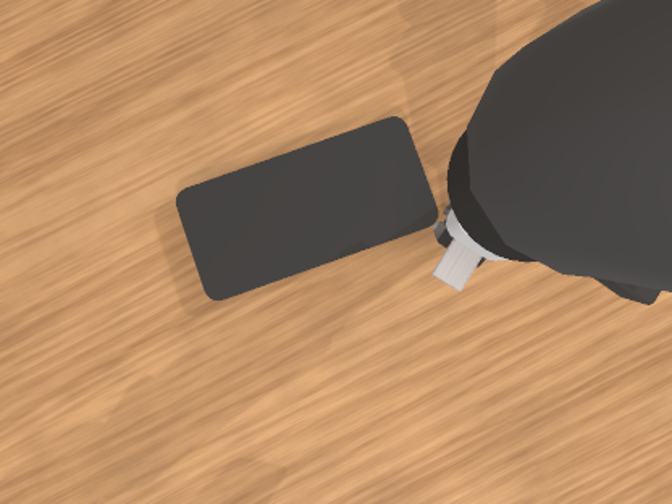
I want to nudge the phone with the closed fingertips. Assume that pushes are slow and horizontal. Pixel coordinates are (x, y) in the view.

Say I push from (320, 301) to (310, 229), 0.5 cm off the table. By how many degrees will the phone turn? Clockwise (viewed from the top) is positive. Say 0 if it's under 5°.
0
